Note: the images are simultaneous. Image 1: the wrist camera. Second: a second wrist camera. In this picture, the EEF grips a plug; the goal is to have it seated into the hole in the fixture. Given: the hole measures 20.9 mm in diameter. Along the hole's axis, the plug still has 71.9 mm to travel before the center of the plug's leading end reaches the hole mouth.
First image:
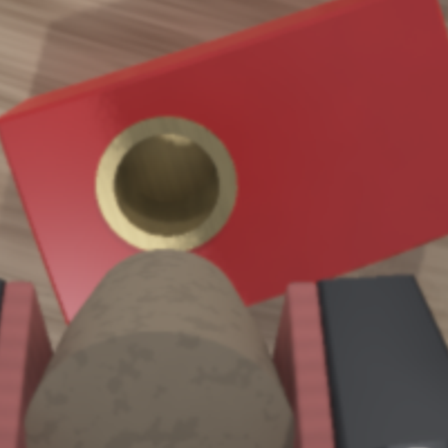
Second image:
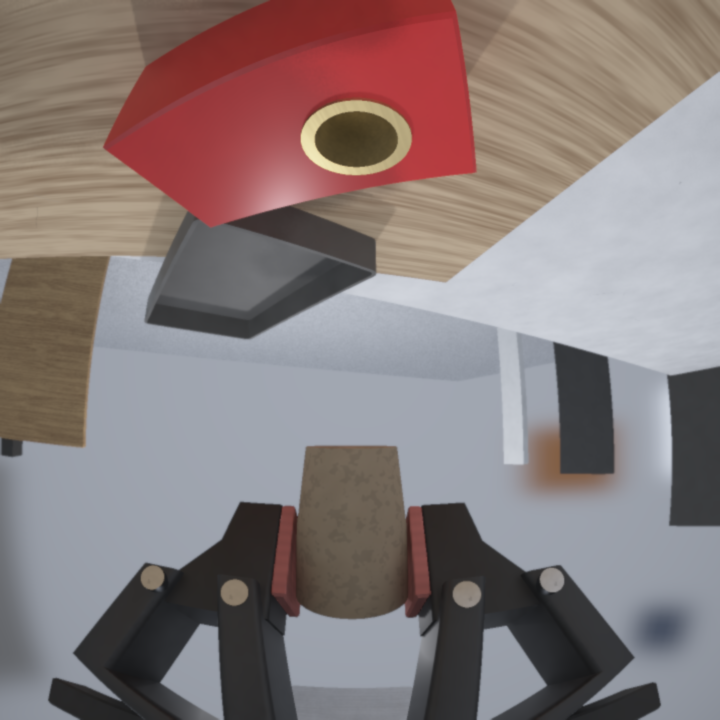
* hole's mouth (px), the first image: (166, 186)
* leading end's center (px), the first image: (165, 319)
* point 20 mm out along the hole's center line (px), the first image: (164, 211)
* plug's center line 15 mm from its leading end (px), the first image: (162, 375)
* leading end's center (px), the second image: (351, 446)
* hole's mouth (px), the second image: (356, 141)
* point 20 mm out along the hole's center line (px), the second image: (356, 203)
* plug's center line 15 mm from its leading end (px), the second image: (351, 524)
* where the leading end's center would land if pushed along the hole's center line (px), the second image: (352, 142)
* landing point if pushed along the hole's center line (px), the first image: (170, 184)

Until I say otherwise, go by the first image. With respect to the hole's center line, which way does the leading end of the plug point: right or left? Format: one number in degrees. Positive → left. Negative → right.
0

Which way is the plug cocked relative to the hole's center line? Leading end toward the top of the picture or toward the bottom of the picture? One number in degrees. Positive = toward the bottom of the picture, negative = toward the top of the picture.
0

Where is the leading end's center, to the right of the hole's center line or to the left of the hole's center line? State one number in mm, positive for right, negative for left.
+1

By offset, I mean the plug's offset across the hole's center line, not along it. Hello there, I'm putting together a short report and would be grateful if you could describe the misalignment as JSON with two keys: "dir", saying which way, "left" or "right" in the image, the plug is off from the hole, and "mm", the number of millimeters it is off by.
{"dir": "right", "mm": 1}

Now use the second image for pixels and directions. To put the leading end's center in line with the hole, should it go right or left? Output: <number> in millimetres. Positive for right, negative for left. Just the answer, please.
+1
